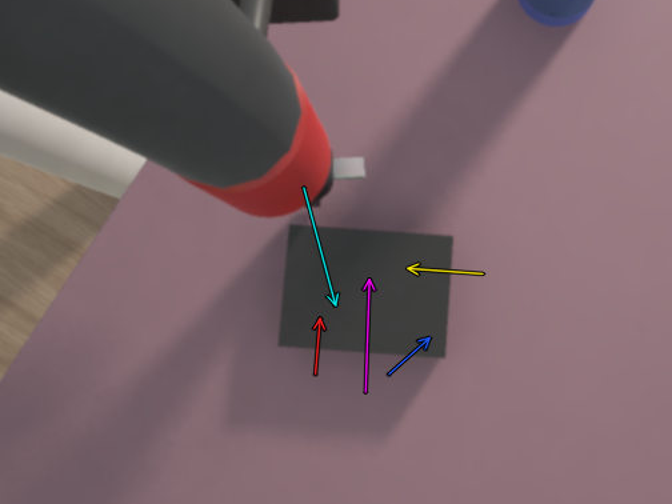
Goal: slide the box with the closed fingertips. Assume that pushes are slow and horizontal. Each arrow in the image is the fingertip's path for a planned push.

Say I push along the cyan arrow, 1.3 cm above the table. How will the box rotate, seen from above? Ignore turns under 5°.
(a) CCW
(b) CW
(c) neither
a
